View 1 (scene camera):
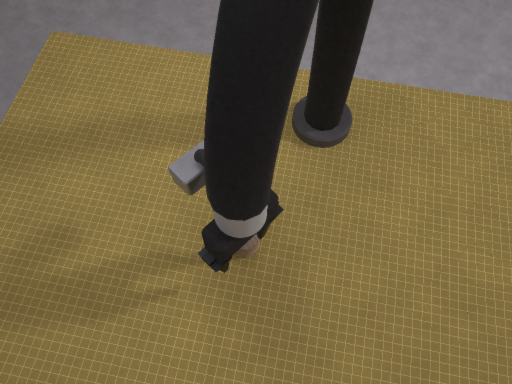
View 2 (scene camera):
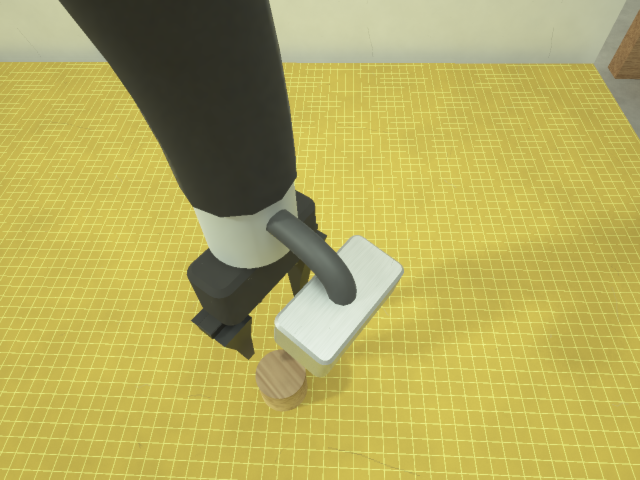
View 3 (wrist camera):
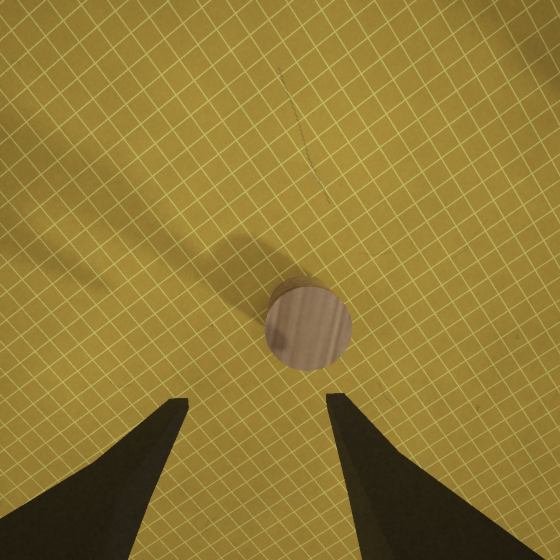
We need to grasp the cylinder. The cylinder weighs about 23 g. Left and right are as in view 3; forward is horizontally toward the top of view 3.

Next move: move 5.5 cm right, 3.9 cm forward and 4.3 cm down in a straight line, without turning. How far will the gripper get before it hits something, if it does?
About 4.2 cm
